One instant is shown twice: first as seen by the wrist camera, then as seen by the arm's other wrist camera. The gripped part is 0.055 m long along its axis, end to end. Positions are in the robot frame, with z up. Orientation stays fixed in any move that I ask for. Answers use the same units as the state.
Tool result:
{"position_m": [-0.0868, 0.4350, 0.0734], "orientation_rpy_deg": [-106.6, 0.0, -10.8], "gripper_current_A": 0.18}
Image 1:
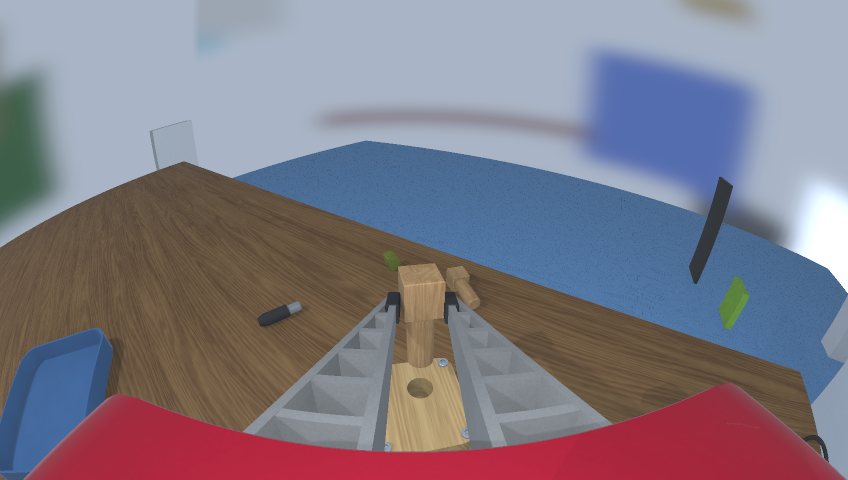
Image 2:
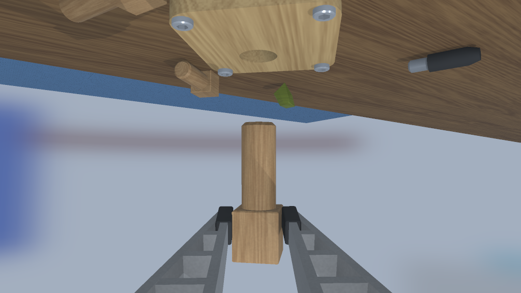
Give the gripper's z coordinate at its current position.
0.0734
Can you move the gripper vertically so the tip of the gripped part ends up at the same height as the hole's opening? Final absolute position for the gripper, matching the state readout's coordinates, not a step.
[-0.0868, 0.4350, 0.0455]
